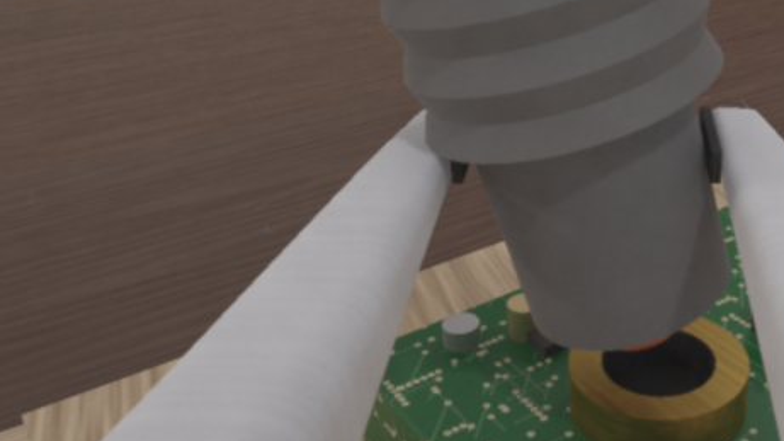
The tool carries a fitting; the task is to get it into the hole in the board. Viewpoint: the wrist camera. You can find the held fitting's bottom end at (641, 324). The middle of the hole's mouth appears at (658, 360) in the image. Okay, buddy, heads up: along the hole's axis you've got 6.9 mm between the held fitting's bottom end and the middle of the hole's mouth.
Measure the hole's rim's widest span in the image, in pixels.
111 px
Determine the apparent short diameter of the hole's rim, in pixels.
67 px
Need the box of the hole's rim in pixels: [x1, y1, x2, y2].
[602, 328, 713, 395]
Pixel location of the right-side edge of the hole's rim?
(714, 361)
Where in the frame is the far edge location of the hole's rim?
(658, 328)
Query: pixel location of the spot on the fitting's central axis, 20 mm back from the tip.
(603, 194)
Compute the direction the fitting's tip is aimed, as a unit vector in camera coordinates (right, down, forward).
[0.25, 0.90, 0.37]
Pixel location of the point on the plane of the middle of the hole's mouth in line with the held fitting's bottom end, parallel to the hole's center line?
(641, 367)
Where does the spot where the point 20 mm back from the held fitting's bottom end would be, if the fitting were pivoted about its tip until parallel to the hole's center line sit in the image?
(643, 189)
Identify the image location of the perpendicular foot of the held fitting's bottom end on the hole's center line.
(659, 317)
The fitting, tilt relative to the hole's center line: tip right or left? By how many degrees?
right, 14°
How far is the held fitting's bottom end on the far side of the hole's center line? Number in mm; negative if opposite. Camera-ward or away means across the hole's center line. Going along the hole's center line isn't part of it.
-1.8
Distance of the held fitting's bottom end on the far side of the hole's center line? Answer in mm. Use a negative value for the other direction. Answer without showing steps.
-1.8
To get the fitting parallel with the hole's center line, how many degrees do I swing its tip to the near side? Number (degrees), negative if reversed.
1
